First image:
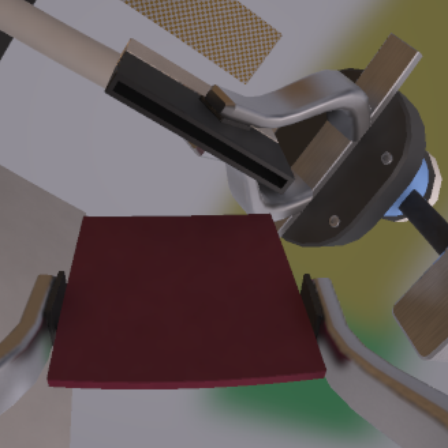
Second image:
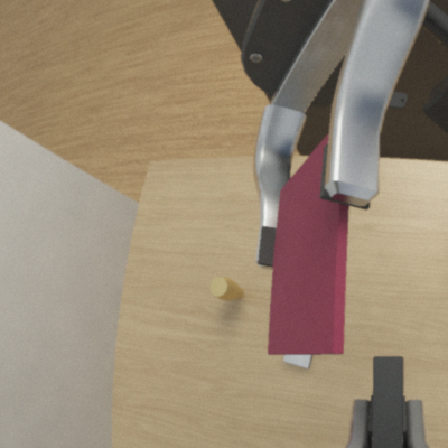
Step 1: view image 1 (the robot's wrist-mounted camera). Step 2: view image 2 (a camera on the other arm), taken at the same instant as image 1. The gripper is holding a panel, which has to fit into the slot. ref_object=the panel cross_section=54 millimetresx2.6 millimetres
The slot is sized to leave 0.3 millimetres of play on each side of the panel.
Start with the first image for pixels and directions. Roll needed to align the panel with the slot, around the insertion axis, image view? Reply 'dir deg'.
cw 32
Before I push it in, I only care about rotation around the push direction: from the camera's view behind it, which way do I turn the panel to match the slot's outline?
Clockwise
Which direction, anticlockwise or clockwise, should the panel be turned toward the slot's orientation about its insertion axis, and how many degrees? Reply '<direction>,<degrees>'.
clockwise,32
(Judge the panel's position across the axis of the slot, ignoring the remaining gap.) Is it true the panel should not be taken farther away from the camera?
Yes
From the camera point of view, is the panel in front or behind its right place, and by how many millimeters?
Behind, 24.4 mm
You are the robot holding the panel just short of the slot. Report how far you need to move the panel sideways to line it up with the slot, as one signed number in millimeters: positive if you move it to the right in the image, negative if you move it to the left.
+8.9 mm
